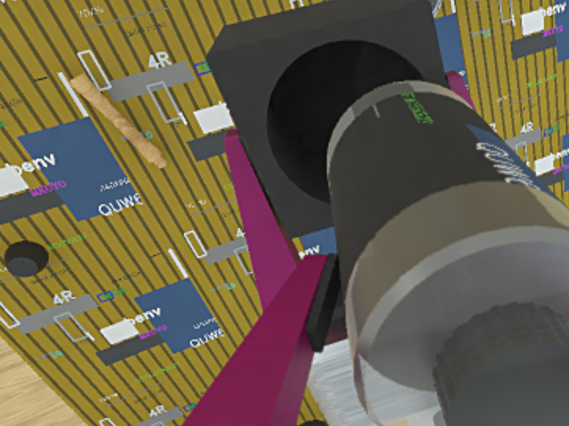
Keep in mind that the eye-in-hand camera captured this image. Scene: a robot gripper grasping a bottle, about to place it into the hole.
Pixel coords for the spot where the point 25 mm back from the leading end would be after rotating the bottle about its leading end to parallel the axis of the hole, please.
(425, 192)
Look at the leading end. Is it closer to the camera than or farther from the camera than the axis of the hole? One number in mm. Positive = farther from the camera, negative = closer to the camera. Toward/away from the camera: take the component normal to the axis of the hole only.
15.7
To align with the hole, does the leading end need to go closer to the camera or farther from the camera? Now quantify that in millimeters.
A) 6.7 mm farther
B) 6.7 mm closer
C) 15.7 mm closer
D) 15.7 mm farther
C
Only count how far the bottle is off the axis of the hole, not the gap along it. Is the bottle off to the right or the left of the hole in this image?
The right
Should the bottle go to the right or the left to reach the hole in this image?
The left
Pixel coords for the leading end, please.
(410, 163)
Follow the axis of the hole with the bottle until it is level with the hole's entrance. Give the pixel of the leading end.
(406, 155)
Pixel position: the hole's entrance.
(357, 131)
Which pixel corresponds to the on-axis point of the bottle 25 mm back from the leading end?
(424, 192)
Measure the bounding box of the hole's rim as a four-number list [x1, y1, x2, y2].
[266, 40, 439, 207]
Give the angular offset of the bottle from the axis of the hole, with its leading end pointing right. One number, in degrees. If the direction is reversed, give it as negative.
1
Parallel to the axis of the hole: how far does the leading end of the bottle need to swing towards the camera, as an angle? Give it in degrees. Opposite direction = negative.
0
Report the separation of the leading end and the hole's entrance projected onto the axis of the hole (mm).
8.5
